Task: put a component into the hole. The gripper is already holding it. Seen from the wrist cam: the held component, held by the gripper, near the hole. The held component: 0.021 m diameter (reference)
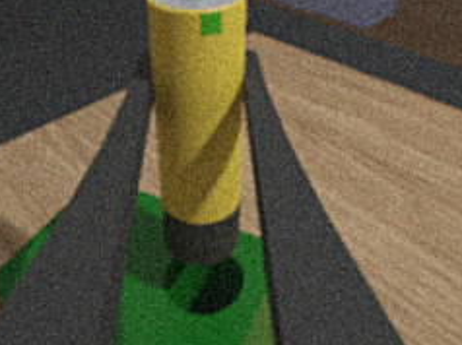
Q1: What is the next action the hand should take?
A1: It's lined up and straight, so guide it straight in.
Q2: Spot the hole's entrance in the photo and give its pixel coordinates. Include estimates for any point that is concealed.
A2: (203, 275)
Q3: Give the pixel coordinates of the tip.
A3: (201, 233)
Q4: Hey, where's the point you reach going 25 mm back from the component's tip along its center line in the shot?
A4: (199, 161)
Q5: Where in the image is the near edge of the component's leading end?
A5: (202, 266)
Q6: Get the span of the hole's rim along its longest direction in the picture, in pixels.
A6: 78 px
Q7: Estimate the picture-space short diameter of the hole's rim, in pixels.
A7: 69 px
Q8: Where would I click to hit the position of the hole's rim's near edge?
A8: (204, 312)
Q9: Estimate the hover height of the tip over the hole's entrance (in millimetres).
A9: 17 mm
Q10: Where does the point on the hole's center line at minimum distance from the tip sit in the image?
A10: (201, 232)
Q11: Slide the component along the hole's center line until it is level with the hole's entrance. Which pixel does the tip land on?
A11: (203, 275)
